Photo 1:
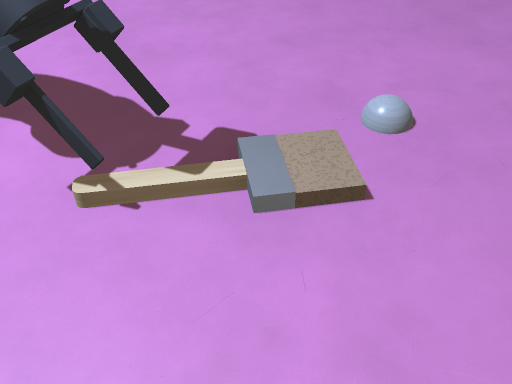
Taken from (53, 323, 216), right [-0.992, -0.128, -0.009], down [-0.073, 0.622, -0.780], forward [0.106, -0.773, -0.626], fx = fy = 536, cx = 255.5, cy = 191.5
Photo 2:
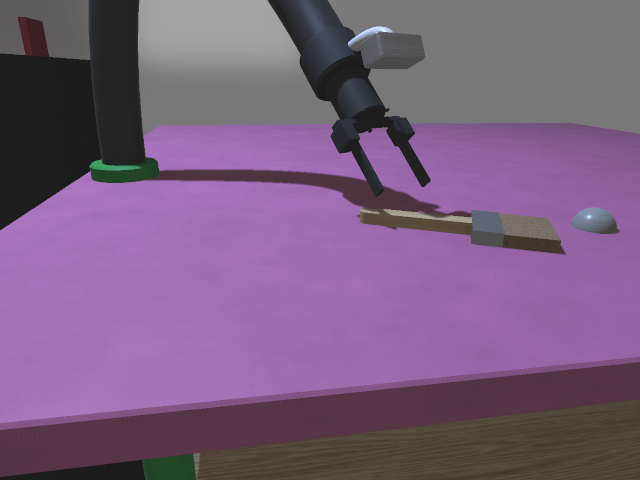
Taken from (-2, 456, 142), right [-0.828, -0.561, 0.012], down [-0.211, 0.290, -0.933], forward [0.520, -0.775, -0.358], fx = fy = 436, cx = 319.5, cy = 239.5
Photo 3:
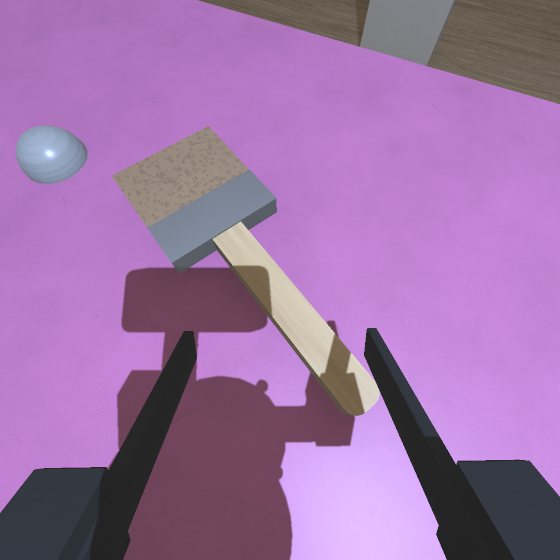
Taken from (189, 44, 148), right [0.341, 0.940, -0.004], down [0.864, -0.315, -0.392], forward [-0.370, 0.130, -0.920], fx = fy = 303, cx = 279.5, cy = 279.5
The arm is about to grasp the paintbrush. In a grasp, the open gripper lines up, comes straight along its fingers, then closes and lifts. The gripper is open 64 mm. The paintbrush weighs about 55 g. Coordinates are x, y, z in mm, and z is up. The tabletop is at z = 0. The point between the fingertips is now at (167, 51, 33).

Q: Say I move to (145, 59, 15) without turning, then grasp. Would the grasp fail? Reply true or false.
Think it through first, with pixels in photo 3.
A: Open fingertips: (210, 301) and (347, 298)
Their height above the table: 15 mm
Way in: clear.
The fingers overlap it by 2 mm from their tips.
They meet a corner or a slope.
That's too steep for friction to hold.
Answer: true

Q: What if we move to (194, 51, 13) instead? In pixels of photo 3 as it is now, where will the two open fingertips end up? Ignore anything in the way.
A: (224, 415) and (381, 413)
